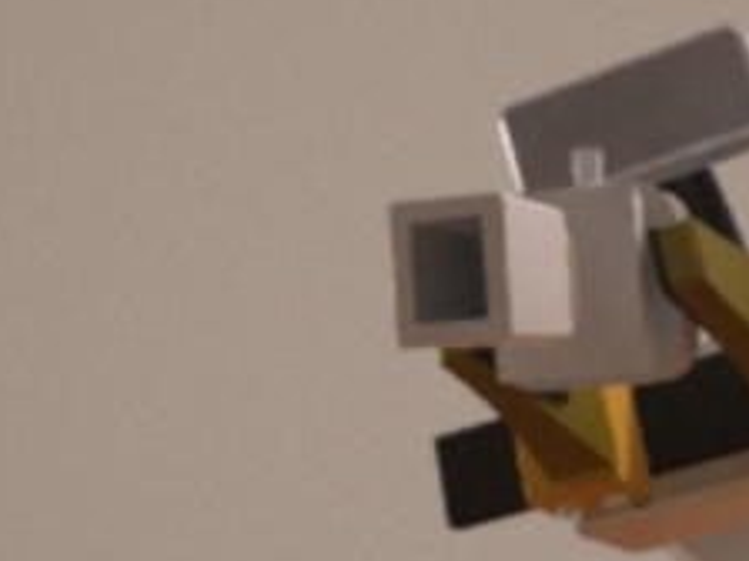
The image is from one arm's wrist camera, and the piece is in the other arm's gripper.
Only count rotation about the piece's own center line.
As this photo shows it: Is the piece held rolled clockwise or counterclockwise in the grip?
Clockwise

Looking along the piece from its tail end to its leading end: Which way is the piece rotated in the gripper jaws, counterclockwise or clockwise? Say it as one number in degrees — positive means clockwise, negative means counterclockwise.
-13
